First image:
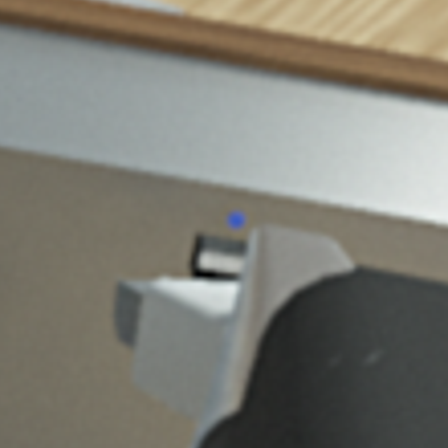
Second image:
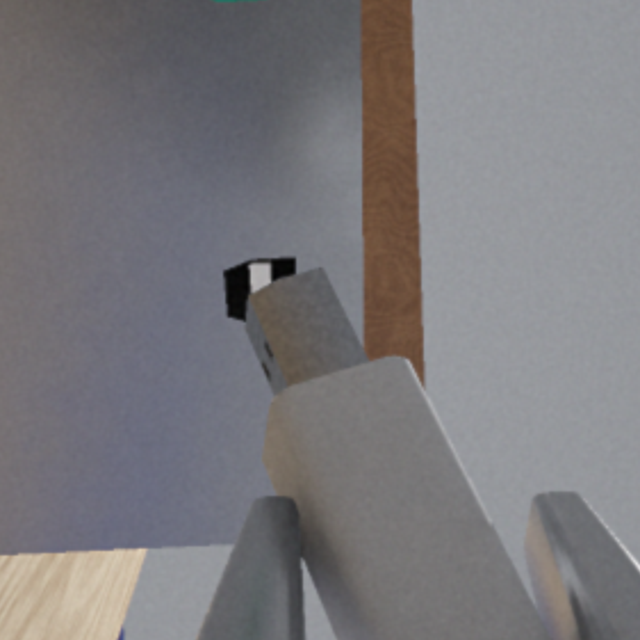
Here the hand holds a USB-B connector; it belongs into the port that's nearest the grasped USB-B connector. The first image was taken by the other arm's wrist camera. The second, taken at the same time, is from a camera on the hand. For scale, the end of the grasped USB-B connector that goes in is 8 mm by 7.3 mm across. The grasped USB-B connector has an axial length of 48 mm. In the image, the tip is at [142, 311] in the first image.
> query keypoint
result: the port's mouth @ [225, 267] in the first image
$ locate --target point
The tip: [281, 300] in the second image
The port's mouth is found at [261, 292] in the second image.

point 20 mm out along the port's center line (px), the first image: [225, 353]
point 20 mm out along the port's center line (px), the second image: [262, 404]
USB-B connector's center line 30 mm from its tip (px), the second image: [416, 592]
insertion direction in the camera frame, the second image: [-0.01, -0.56, 0.83]
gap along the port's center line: 17.6 mm
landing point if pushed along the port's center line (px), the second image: [278, 209]
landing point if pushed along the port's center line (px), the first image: [146, 236]

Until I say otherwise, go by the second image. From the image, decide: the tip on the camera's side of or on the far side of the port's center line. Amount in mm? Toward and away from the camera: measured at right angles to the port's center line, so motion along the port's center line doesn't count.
camera's side, 10.5 mm

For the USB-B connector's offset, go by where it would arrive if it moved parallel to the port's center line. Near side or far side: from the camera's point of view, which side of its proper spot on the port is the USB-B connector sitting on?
Near side

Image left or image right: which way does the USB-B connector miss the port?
Image right

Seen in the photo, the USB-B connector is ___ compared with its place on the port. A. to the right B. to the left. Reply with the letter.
A

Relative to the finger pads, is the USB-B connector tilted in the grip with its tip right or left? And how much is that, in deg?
left, 20.1 degrees

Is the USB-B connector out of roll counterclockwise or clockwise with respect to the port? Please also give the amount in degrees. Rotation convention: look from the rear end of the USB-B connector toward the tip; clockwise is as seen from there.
clockwise, 2.4 degrees

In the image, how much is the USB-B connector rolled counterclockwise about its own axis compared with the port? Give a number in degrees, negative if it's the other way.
-2.4

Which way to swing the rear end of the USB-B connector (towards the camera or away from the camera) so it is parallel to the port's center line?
towards

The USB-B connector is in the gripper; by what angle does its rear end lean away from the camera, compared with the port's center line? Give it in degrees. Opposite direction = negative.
+24.7

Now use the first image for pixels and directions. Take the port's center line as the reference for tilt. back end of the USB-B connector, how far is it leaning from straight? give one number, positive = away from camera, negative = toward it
-16.6°

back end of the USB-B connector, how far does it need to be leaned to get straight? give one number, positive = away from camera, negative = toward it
+16.6°
